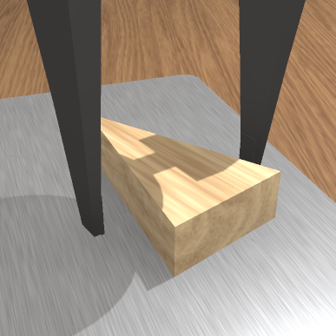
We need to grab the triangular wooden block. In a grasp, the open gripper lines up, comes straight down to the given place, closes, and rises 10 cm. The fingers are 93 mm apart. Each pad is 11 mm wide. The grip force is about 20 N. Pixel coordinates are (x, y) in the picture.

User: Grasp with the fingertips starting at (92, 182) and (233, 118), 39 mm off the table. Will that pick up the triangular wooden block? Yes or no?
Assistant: No
